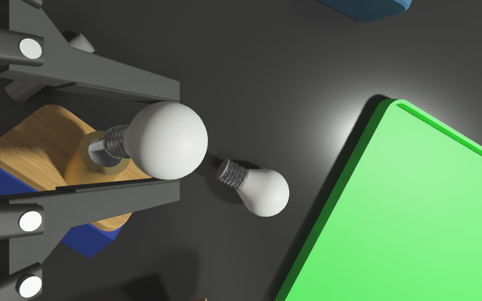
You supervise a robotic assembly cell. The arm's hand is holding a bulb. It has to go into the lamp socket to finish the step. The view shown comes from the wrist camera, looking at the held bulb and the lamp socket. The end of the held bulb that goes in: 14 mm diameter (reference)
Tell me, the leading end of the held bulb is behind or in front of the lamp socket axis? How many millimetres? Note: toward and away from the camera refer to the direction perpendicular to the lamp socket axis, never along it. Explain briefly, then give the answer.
Leading end at (117, 142), lamp socket at (105, 152)
Gap along the axis ≈ 12.4 mm
Pushed straight in, it lands at (106, 155)
Its miss has a component of 2.1 px toward the viewer
Scale that way ≈ 1.91 px/mm
Offset = 2.1 / 1.91 = 1.1 mm
Answer: 1.1 mm in front
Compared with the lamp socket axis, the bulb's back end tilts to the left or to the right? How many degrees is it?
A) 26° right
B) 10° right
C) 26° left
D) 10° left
A
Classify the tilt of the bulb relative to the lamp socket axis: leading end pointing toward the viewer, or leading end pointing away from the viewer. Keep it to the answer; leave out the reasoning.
away
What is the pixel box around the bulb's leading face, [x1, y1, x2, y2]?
[102, 126, 131, 157]
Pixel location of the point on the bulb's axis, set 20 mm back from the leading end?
(148, 141)
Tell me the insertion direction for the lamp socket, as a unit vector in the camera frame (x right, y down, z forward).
[-0.64, 0.46, 0.62]
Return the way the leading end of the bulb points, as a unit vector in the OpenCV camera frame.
[-0.82, 0.00, 0.57]
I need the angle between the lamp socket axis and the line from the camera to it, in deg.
35
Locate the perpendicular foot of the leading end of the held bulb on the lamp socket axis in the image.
(116, 138)
